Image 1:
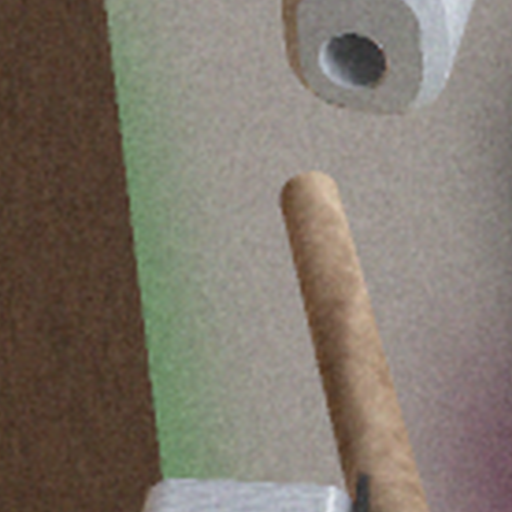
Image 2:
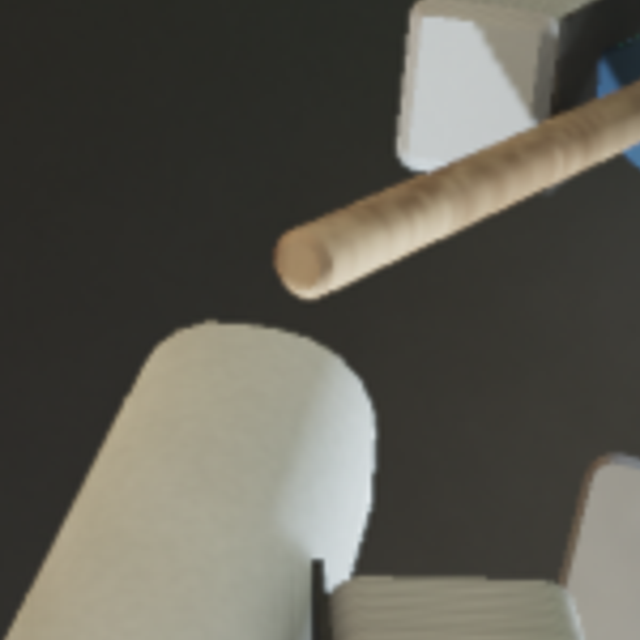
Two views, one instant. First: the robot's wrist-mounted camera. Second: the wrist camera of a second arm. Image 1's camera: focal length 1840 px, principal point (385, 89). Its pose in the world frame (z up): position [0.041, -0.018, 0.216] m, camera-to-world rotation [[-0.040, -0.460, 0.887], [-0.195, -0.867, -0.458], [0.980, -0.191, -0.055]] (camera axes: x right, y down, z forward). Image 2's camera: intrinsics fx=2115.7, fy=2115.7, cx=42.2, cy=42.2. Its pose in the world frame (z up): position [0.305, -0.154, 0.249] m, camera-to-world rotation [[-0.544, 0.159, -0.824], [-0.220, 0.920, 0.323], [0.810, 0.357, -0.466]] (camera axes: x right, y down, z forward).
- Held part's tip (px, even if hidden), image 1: (308, 192)
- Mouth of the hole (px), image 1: (353, 62)
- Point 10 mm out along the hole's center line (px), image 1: (325, 132)
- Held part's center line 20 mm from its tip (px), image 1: (345, 337)
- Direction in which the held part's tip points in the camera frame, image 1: [-0.18, -0.49, 0.85]
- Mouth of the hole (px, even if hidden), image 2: (250, 408)
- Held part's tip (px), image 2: (298, 266)
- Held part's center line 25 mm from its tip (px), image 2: (477, 185)
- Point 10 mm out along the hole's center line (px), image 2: (282, 330)
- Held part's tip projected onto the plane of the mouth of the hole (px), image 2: (249, 384)
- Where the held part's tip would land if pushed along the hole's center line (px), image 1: (353, 77)

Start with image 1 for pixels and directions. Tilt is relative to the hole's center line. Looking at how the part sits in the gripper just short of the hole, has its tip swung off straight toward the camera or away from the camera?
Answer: Its tip has swung 16° away from the camera.

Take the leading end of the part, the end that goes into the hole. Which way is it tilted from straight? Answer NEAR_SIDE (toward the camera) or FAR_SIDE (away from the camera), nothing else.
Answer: FAR_SIDE

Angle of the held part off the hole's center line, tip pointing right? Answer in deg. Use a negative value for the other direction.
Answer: -19

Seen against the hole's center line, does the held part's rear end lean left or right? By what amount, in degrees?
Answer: 19° right

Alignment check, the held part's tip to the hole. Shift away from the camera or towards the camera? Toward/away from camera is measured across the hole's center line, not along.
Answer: Towards
